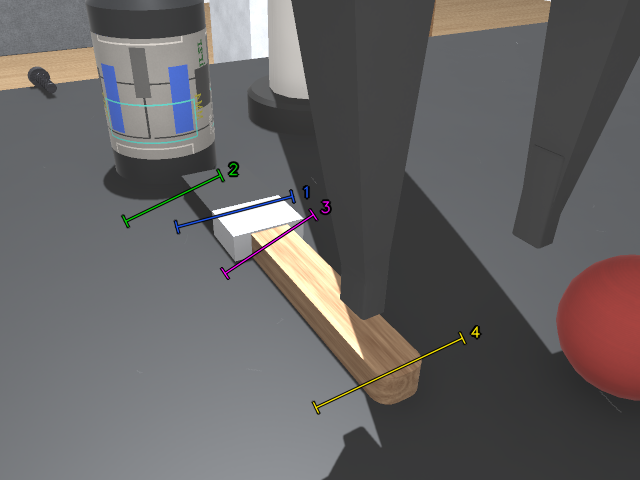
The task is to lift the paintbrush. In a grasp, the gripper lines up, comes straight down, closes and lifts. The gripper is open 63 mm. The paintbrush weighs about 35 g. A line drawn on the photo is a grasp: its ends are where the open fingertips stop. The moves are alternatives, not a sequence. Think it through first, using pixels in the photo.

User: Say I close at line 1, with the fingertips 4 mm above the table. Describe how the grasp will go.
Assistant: Open fingertips: [177, 226] and [292, 196]
Way in: clear.
The fingers overlap it by 8 mm from their tips.
Width at the pads: 34 mm
Once gripped, the pads press on it head-on.
Weight: about 35 g
Center of mass: [272, 243], 38 mm horizontally from the middle of where it's gripped
The pads can hold that.
Answer: It's held firmly, and lifts cleanly.

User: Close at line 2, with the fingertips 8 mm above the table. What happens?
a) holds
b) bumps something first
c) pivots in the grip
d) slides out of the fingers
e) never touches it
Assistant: Open fingertips: [125, 221] and [220, 175]
Way in: a finger hits the paintbrush at [236, 168].
Answer: b
